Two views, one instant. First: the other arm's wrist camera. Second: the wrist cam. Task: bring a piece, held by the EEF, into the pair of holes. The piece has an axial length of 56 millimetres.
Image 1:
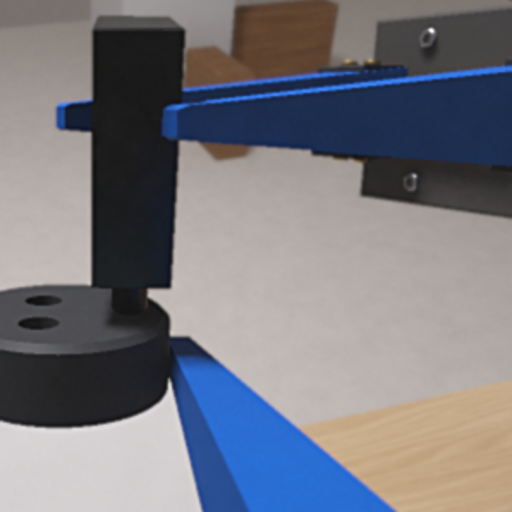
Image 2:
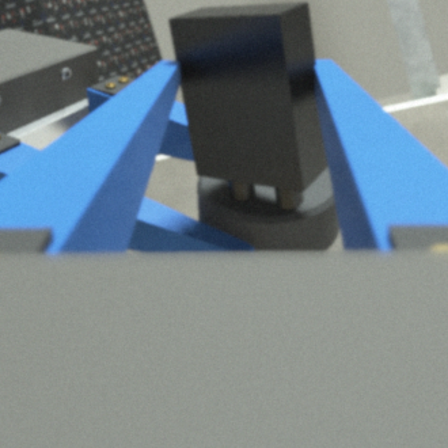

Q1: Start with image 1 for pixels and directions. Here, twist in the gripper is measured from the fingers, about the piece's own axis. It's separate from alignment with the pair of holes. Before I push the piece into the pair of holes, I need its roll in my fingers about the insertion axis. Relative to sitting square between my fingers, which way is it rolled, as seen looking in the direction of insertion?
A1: Clockwise
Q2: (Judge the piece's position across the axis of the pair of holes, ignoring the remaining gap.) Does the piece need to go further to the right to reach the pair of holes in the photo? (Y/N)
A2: N
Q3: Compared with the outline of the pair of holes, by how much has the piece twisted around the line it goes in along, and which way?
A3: Clockwise, 2°.
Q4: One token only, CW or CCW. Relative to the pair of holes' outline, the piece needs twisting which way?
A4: CCW
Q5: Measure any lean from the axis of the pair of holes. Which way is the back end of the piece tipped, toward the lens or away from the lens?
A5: Toward the lens
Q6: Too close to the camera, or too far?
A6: Too far.
